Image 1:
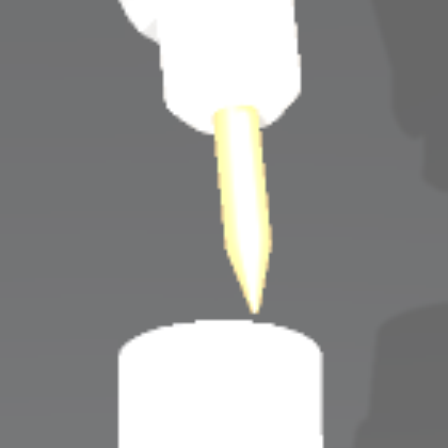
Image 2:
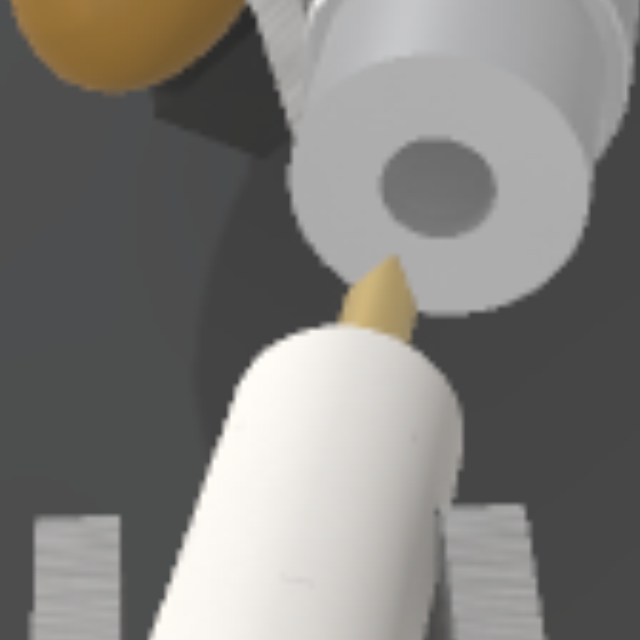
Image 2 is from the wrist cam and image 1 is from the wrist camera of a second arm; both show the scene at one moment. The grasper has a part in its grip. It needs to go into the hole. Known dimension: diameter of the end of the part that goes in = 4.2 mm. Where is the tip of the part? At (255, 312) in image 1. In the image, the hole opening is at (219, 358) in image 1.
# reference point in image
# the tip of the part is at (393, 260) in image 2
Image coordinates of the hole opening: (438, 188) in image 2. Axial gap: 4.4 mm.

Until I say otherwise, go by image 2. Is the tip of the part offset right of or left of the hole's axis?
Left
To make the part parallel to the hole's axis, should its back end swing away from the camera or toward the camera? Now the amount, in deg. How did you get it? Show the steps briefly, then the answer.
If it were straight, the part would be seen about 34° from end-on
It's seen about 27° from end-on
Its back end leans 34 - 27 = 7° toward the camera, so its tip points away from the camera
=> Away, 7°
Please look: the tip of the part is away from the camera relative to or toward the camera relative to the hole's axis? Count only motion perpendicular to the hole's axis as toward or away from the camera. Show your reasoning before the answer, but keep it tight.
Image 2: tip at (393, 260), hole at (438, 188)
Image 1: tip at (255, 312), hole at (219, 358)
Let g be the gap along the axis, d the offset away from image 2's camera, and s the offset to the right in image 2
s ≈ -1.7 mm
In image 2 it looks 4.7 mm out along the axis: 0.53 g + 0.85 d + 0.01 s = 4.7
In image 1 it looks 4.1 mm out along the axis: 0.94 g - 0.18 d - 0.29 s = 4.1
Solving: g = 4.4 mm, d = 2.8 mm
=> Away
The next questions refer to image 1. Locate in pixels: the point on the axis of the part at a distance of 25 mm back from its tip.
(228, 49)
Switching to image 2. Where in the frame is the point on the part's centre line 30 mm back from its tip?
(322, 519)
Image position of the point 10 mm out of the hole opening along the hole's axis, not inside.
(418, 279)
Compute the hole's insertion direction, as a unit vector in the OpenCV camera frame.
[0.16, -0.66, 0.73]
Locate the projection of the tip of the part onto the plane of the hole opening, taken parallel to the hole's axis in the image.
(402, 221)
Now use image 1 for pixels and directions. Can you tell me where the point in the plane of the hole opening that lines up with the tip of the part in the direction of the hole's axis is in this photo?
(255, 358)
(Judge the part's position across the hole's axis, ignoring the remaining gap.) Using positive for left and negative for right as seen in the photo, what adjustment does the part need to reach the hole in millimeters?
+3.3 mm
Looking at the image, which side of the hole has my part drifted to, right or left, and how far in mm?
Right, 3.3 mm
